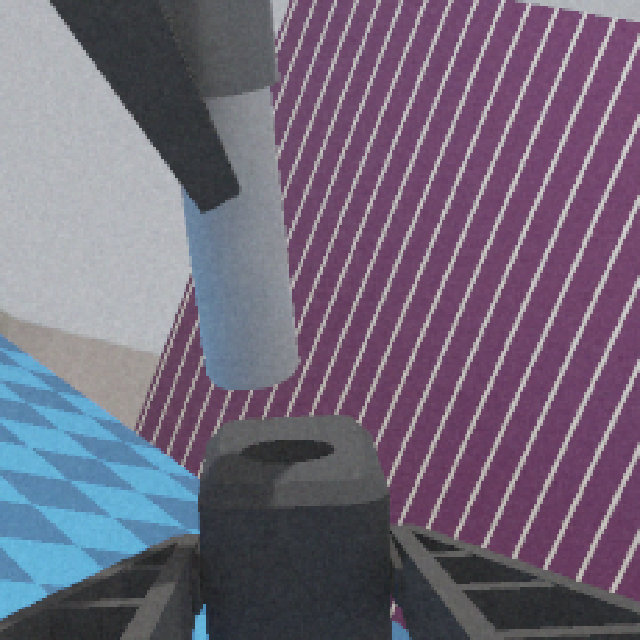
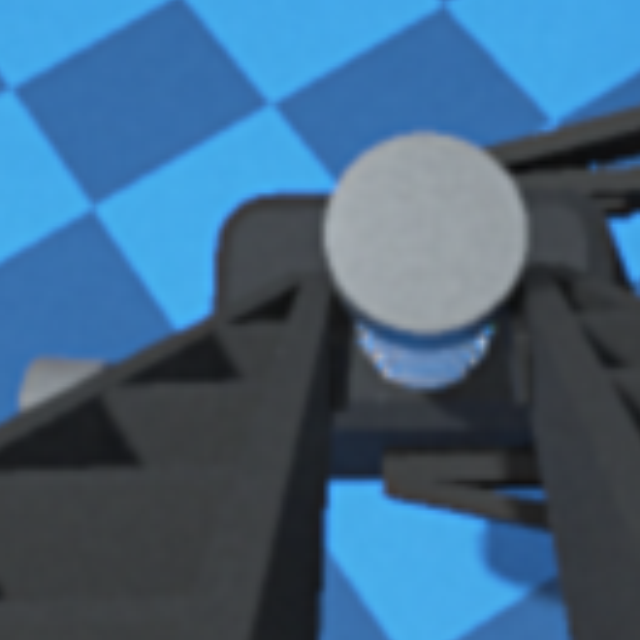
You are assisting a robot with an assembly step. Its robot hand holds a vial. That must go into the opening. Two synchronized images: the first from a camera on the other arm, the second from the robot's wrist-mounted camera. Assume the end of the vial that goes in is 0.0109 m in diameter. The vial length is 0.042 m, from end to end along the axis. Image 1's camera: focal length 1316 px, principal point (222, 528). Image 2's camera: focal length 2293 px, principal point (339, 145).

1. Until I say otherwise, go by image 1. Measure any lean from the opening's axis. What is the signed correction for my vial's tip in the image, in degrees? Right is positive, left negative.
-3.6°
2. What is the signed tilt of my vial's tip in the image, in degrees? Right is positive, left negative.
3.6°
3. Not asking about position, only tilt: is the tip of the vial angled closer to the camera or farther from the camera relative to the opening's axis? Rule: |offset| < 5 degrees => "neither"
Farther
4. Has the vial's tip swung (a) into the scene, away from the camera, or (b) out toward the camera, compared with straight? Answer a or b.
a
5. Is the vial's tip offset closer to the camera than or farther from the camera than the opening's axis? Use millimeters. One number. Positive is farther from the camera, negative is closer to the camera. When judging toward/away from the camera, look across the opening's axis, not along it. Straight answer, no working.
-1.6
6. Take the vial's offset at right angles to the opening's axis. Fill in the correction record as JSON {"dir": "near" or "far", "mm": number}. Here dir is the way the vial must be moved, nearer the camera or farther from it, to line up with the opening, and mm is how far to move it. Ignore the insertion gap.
{"dir": "far", "mm": 1.6}
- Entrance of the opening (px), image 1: (287, 450)
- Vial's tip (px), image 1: (253, 374)
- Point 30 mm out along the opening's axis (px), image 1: (275, 194)
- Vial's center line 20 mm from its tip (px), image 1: (232, 204)
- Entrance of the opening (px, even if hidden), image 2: (426, 306)
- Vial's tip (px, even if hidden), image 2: (425, 323)
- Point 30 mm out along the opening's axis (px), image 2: (360, 222)
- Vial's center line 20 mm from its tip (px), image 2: (425, 285)
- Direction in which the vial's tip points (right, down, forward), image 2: [0.04, 0.22, 0.98]
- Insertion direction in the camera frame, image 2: [0.20, 0.28, 0.94]
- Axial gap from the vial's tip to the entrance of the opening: 9.9 mm
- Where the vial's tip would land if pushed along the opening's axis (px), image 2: (444, 346)
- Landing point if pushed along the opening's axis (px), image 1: (257, 455)
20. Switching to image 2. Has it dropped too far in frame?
Yes
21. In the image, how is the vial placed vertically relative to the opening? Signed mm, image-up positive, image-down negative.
-3.6 mm
